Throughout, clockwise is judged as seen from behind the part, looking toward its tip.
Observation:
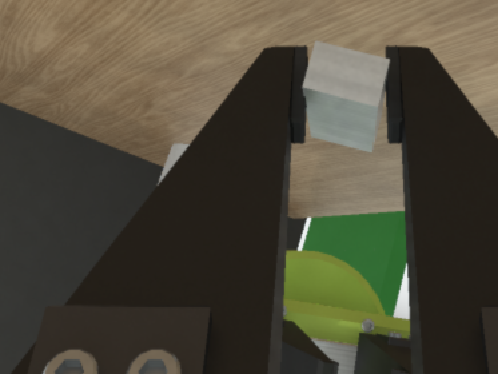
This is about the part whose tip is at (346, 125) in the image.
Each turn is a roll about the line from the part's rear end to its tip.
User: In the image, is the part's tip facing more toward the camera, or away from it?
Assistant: away
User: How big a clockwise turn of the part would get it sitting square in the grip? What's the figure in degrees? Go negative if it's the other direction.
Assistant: -15
